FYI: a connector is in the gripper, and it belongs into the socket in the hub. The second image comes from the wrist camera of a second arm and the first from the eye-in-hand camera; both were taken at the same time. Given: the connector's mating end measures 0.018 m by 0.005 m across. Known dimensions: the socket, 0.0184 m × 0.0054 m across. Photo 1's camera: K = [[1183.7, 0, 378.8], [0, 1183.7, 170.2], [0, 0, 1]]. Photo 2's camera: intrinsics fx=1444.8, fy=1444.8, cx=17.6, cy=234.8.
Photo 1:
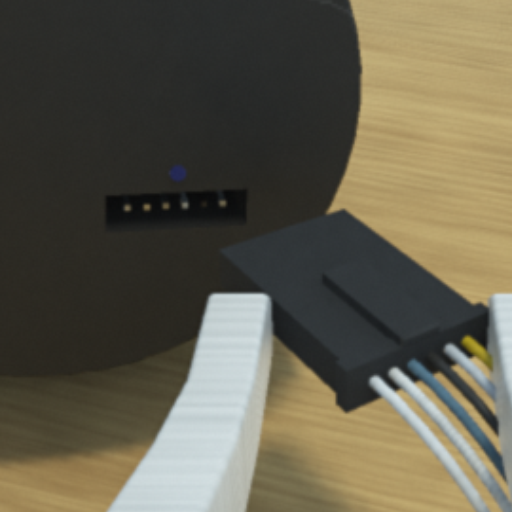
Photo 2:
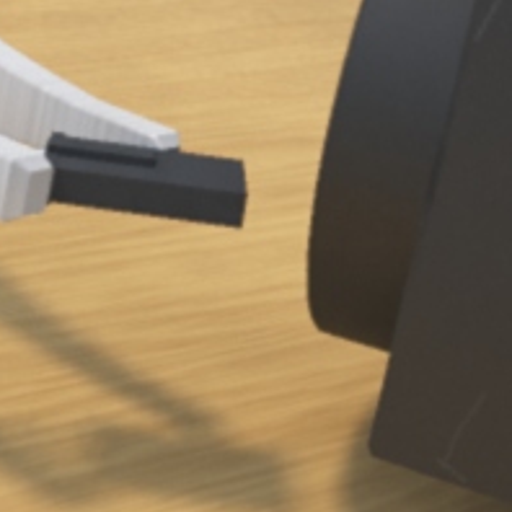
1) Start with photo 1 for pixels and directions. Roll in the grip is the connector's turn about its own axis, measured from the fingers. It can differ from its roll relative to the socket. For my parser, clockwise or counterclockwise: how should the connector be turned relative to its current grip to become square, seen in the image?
counterclockwise

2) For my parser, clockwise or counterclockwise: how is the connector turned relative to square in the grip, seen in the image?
clockwise

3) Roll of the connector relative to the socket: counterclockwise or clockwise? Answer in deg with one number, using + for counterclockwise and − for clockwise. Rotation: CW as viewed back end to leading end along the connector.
5

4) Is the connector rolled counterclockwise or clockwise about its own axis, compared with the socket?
Counterclockwise

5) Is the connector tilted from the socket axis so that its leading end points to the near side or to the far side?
Near side

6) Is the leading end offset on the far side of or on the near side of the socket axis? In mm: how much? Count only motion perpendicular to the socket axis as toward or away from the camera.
3.0 mm to the far side

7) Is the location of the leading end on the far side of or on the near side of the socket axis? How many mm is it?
3.0 mm to the far side

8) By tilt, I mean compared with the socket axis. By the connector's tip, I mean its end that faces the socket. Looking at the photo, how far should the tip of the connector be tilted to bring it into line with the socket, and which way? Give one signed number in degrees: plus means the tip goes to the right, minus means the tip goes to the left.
18°

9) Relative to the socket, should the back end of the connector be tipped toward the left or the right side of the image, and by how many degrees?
Toward the left side, 18 degrees

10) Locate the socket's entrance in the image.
[177, 210]

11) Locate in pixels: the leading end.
[282, 244]

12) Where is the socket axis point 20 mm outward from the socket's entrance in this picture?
[199, 288]

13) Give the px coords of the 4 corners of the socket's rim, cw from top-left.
[105, 195], [247, 188], [245, 225], [105, 232]

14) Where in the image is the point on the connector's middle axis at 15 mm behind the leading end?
[350, 301]

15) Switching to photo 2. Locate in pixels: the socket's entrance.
[348, 197]

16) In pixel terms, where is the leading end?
[243, 193]

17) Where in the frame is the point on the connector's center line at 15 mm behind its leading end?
[137, 178]

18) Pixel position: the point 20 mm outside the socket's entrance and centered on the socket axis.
[218, 162]

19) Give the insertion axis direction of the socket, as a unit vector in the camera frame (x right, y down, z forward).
[0.88, 0.27, -0.38]

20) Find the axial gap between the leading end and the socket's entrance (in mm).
12.2

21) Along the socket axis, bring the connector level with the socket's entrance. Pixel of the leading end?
[327, 216]

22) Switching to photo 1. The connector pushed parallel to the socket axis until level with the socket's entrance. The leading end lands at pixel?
[263, 201]

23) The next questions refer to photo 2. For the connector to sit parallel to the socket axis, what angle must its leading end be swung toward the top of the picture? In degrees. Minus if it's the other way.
-8

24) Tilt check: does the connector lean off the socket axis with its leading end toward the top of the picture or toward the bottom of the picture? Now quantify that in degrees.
8° up
